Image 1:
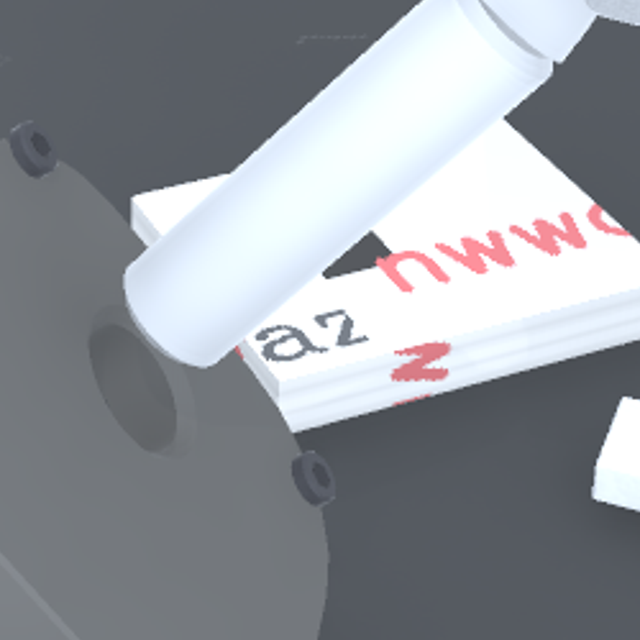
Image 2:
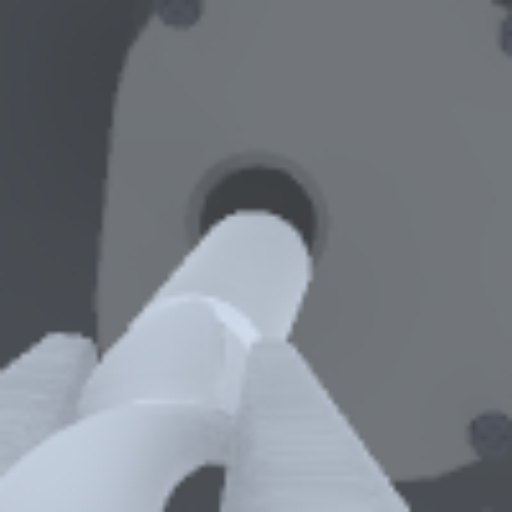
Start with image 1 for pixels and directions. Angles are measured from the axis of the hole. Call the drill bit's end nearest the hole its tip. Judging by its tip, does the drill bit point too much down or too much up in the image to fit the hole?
down

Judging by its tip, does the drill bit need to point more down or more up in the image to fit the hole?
up

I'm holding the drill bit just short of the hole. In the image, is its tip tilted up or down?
Down

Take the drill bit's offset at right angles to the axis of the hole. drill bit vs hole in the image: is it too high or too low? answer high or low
high

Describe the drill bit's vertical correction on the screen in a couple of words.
Move it down

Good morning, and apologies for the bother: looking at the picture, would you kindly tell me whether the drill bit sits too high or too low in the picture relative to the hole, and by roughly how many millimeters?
Too high, by 3.6 mm

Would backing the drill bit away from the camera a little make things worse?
No

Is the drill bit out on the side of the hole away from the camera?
No
